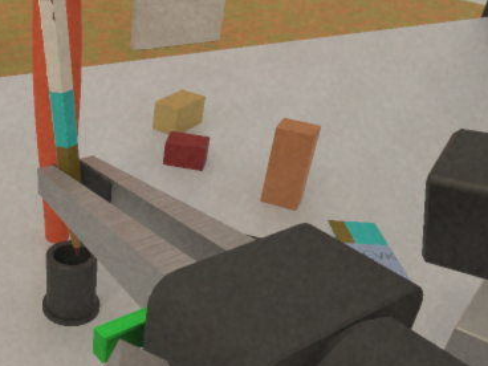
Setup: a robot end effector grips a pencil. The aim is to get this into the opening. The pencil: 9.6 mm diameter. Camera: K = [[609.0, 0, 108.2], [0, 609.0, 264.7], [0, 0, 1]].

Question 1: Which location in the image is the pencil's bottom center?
[77, 255]
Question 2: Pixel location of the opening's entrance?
[71, 253]
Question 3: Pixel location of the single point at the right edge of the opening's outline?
[90, 254]
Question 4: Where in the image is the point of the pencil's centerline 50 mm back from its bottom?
[67, 153]
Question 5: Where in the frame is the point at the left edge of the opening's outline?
[53, 253]
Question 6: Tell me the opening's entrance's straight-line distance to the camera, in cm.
26.9 cm
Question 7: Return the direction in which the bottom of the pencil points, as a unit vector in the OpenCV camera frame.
[0.05, 0.77, 0.63]
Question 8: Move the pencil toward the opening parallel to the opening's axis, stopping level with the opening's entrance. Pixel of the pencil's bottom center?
[77, 258]
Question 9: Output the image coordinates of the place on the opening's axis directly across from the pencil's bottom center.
[71, 251]
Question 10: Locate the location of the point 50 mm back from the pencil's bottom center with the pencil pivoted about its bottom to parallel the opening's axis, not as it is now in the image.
[80, 149]
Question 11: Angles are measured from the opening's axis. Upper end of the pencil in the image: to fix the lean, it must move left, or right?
right
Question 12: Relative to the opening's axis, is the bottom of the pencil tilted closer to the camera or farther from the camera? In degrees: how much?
farther, 4°
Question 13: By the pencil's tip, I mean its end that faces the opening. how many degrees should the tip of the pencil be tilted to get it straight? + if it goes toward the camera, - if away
+4°
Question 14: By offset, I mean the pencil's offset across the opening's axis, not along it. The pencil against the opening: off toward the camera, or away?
toward the camera
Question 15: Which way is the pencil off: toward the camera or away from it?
Toward the camera, 3 mm.
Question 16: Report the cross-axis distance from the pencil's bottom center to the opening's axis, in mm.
4 mm
